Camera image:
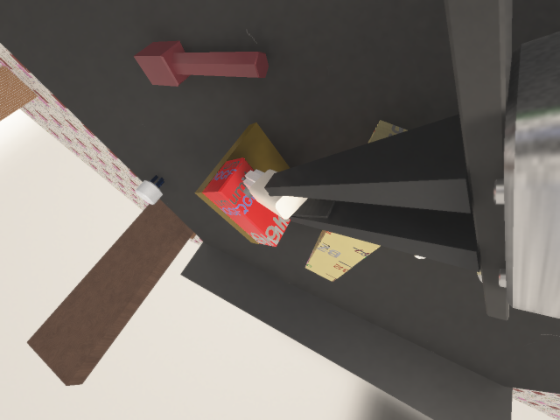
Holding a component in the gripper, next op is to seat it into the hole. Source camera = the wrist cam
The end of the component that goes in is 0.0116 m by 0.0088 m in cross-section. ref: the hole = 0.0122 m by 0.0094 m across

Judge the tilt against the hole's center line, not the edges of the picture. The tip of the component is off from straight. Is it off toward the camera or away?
away

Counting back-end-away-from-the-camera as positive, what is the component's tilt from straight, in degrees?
-11 degrees

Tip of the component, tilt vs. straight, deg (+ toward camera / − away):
-11°

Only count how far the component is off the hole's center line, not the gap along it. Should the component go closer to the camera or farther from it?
Farther

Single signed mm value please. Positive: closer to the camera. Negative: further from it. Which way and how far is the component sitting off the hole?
2.2

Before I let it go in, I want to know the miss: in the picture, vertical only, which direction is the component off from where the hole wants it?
Up

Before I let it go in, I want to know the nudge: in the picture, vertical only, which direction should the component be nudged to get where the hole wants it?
Down

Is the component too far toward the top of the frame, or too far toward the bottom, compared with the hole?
Too far toward the top

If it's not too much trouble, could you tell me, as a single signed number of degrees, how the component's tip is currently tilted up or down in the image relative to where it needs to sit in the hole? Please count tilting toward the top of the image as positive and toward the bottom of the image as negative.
+18°
